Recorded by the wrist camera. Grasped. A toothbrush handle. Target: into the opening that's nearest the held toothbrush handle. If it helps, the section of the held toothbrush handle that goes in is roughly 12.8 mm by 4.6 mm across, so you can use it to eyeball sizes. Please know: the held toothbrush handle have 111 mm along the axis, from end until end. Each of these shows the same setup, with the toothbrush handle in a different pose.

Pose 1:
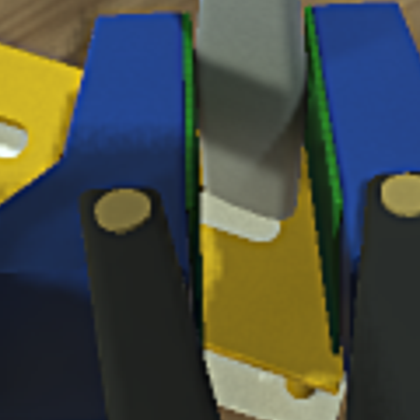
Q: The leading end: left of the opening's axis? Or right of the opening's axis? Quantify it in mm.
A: Right, 2.4 mm
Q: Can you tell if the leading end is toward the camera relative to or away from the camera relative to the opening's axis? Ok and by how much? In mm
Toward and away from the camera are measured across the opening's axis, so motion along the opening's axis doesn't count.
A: Toward, 0.6 mm

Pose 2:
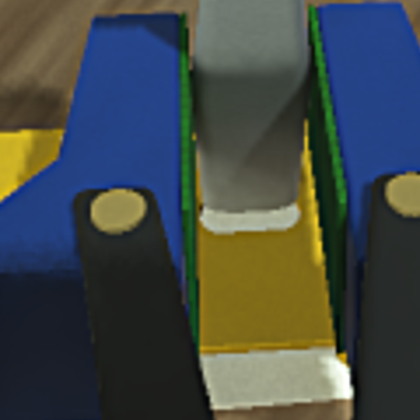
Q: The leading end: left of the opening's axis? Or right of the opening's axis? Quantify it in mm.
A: 0.0 mm
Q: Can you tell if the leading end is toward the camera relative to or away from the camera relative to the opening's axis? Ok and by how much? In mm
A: 0.0 mm
